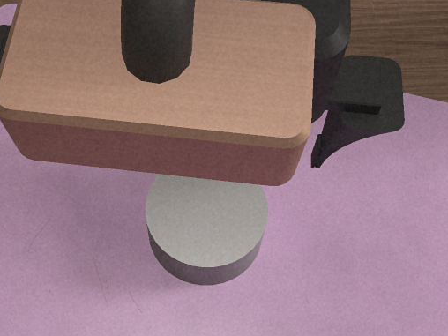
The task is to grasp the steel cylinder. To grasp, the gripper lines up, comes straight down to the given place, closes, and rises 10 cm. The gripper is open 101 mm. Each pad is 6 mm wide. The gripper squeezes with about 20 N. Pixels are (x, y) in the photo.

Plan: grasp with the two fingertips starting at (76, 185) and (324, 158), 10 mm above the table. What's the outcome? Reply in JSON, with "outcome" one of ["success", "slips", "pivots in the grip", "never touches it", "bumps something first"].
{"outcome": "slips"}
